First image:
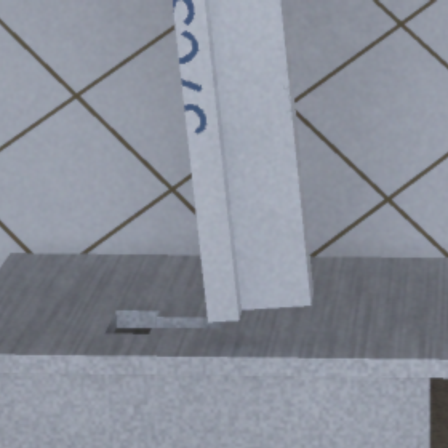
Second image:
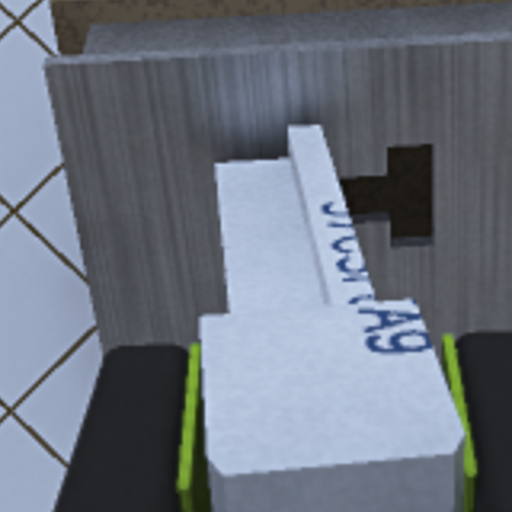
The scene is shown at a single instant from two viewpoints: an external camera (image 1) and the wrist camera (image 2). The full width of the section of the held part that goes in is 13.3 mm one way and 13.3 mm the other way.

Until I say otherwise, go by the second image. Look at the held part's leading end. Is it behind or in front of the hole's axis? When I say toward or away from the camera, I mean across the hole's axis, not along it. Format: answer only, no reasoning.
In front
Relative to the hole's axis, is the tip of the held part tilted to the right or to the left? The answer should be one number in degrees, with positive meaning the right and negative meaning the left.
-5
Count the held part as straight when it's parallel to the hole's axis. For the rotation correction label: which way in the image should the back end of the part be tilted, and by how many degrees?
Left, 5°
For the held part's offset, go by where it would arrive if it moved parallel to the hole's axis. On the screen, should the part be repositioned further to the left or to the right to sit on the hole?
It should be repositioned further to the right.
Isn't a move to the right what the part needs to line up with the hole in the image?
Yes
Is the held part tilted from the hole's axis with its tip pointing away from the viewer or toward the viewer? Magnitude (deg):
Away, 8 deg
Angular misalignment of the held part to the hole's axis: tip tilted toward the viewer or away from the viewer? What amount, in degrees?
Away, 8 deg
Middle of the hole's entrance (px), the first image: (166, 322)
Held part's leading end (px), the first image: (262, 302)
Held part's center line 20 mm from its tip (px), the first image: (247, 158)
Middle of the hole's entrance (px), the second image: (376, 199)
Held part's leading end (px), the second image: (269, 179)
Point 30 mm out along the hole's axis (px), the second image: (391, 329)
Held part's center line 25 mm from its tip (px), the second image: (285, 259)
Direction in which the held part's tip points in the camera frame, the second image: [-0.16, -0.49, 0.86]
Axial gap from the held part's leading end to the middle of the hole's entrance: 4.2 mm
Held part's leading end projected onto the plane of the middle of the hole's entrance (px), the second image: (270, 163)
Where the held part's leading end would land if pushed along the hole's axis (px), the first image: (262, 333)
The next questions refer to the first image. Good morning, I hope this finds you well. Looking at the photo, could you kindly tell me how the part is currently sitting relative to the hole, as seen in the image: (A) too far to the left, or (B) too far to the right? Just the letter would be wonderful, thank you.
B
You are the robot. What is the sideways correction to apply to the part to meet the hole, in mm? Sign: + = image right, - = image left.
-12.9 mm
